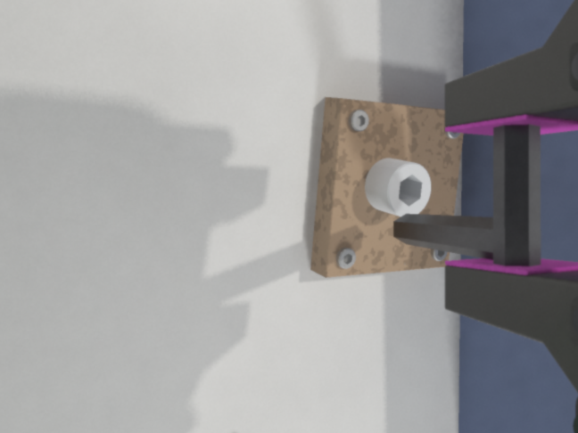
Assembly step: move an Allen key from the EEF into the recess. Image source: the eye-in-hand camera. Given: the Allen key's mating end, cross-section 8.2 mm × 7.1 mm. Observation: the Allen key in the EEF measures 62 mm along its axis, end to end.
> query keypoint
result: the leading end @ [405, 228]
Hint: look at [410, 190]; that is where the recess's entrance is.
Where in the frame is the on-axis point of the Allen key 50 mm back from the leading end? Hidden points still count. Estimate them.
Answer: [495, 238]

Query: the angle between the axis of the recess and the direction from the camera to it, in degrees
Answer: 40.0 degrees

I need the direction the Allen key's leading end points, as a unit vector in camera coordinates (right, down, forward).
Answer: [-0.30, 0.01, 0.95]

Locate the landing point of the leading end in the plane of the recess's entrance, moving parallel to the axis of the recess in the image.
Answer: [396, 225]

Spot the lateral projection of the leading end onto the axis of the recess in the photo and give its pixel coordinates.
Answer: [419, 192]

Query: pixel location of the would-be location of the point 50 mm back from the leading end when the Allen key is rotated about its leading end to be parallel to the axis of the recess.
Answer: [558, 279]

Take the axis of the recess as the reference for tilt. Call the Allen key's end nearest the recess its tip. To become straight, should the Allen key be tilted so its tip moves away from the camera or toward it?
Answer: It should be tilted so its tip moves toward the camera.

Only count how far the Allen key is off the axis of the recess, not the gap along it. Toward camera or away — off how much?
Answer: 1.3 mm toward the camera.

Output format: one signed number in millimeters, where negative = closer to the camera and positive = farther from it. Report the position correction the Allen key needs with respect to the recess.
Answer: 1.3
